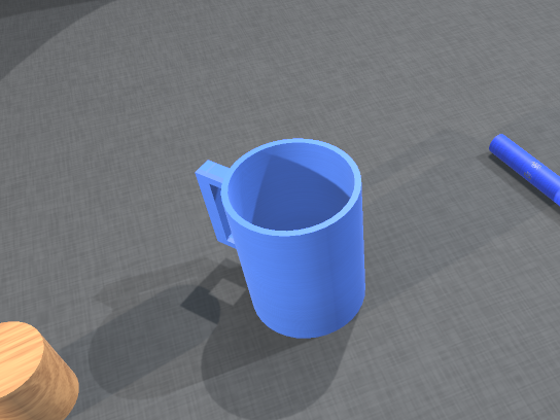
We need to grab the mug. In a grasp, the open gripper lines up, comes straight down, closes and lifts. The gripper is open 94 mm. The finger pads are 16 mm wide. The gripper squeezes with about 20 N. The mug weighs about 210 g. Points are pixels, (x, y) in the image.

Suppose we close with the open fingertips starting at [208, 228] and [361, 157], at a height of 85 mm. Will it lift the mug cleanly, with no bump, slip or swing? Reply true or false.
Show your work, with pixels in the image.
Way in: clear.
The fingers overlap it by 9 mm from their tips.
Width at the pads: 72 mm
Once gripped, the pads press on it head-on.
Weight: about 210 g
Center of mass: [293, 245], 3 mm horizontally from the middle of where it's gripped
The pads can hold that.
Answer: true
